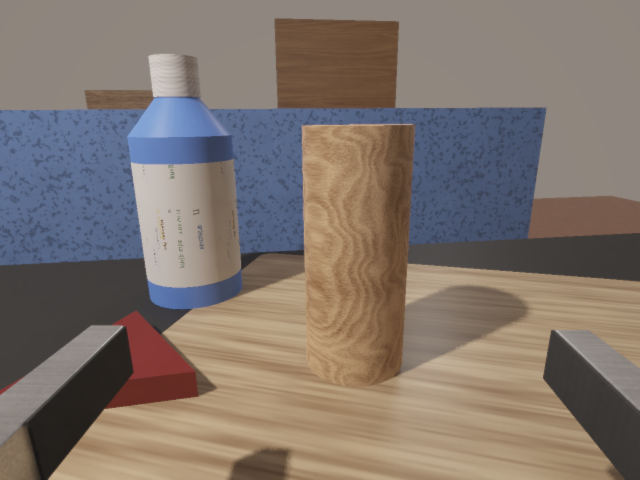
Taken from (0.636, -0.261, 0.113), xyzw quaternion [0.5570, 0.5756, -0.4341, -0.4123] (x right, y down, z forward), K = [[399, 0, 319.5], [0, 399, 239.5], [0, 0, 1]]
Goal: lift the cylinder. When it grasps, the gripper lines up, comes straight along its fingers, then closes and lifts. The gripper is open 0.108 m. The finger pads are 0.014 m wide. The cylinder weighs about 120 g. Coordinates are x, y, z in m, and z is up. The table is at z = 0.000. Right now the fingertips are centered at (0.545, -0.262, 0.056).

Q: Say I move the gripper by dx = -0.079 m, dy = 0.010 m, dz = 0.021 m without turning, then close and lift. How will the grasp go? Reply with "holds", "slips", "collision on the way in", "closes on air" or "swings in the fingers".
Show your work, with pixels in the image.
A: Open fingertips: (234, 209) and (484, 209)
Their height above the table: 0.077 m
Way in: clear.
The fingers overlap it by 0.018 m from their tips.
Width at the pads: 0.045 m
Once gripped, the pads press on it about 15° from head-on.
Weight: about 120 g
Center of mass: (355, 250)
The pads can hold that.
Answer: holds

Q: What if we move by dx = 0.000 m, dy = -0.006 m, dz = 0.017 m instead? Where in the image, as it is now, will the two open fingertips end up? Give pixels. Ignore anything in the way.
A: (97, 291) and (531, 294)

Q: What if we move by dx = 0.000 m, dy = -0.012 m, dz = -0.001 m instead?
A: (86, 352) and (497, 357)

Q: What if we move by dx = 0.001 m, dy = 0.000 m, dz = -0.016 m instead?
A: (136, 403) and (540, 409)

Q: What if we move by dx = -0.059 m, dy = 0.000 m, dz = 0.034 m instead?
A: (194, 186) and (480, 185)

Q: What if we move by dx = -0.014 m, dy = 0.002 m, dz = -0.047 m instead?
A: (179, 449) and (509, 456)

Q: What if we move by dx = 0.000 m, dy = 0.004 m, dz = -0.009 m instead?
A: (149, 378) and (557, 384)

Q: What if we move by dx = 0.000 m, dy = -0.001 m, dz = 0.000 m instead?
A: (125, 349) and (541, 354)

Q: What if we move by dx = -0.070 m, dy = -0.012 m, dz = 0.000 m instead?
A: (182, 261) and (434, 262)
